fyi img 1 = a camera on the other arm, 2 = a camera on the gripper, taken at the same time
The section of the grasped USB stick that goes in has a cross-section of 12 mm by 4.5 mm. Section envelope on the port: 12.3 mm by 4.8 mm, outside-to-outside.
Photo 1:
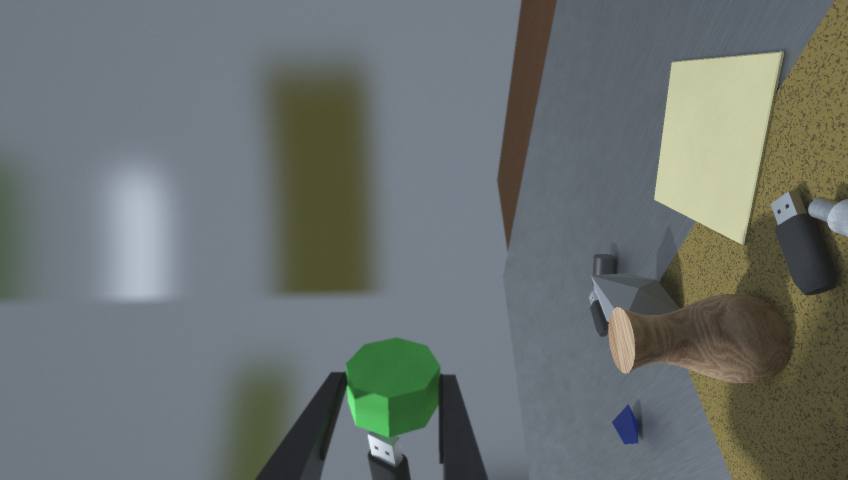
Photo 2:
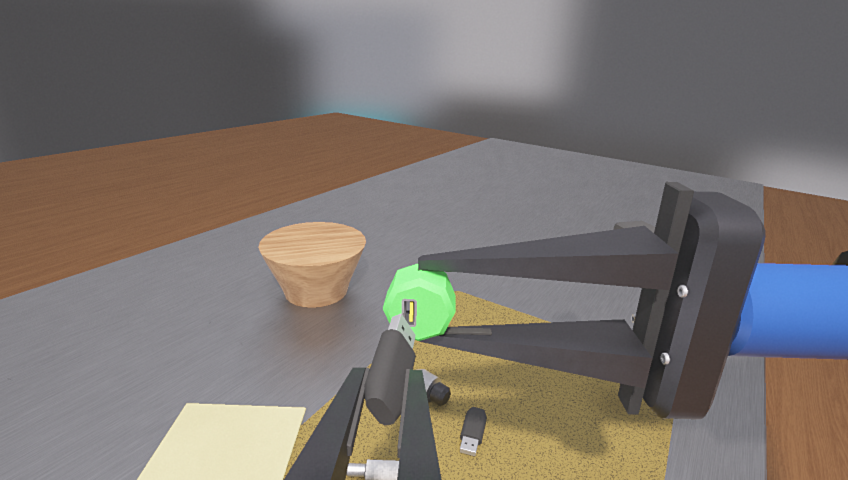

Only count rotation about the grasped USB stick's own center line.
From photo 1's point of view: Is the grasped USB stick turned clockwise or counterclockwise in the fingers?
clockwise
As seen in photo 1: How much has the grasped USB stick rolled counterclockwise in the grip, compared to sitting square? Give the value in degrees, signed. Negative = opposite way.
-30.8
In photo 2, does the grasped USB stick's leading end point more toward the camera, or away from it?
away
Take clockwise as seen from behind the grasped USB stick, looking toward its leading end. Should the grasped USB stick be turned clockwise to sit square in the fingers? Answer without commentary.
yes
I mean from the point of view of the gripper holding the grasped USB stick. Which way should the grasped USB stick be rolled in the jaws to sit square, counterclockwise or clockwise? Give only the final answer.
clockwise
